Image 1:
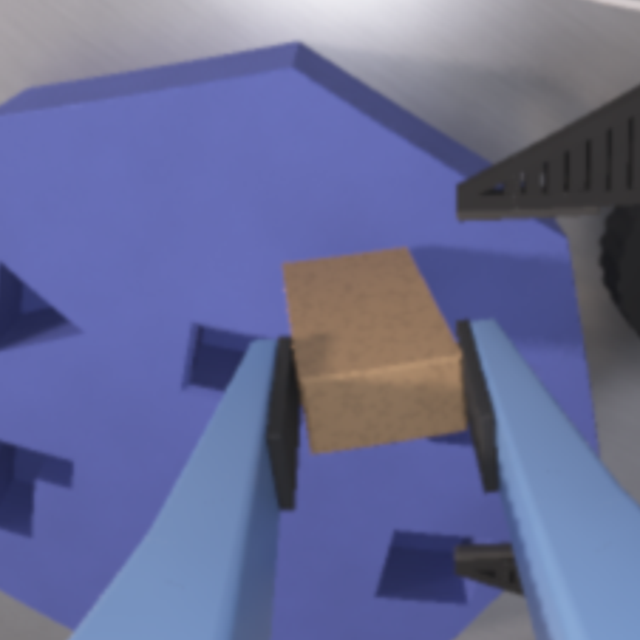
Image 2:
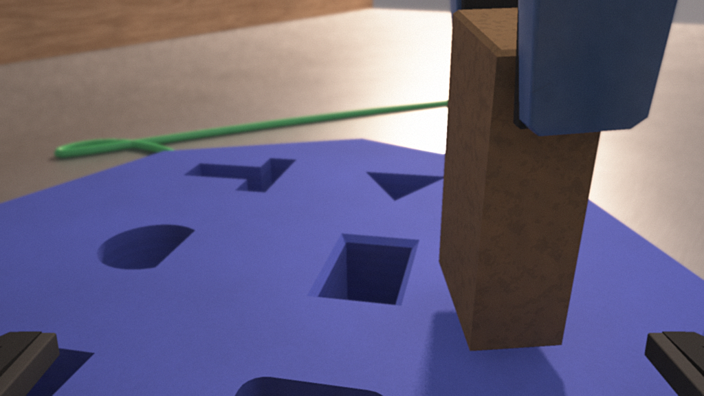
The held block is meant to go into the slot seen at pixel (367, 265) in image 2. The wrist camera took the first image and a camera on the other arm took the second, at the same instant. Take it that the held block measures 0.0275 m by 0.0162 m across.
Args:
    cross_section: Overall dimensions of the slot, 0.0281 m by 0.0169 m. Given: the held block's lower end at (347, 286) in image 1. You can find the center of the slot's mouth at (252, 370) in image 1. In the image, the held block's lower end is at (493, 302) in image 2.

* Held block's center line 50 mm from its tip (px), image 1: (383, 400)
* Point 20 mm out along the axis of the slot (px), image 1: (244, 414)
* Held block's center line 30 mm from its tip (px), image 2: (509, 161)
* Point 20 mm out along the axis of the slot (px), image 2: (367, 184)
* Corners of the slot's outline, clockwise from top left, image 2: (346, 236), (412, 242), (394, 300), (316, 292)
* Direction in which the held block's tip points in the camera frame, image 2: [0.02, 0.88, 0.47]
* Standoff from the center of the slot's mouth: 4 mm
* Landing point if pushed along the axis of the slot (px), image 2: (492, 319)
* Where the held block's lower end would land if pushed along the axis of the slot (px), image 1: (347, 279)

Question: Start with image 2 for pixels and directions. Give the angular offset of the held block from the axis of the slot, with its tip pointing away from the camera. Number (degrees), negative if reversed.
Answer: 6

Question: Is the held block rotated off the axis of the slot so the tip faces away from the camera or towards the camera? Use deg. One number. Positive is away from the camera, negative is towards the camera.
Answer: 6

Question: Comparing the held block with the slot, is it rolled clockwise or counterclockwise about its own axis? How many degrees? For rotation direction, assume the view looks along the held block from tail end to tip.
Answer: Counterclockwise, 17°

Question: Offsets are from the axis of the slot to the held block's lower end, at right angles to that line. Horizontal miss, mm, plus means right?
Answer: 27 mm

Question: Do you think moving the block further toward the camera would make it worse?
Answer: Yes

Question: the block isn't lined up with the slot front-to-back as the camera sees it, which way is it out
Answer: forward, toward the camera

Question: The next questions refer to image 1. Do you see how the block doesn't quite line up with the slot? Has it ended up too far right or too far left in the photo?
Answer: It's ended up too far right.

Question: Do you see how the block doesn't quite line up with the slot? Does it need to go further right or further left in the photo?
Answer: It needs to go further left.

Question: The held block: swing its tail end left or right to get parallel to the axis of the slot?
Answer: Left
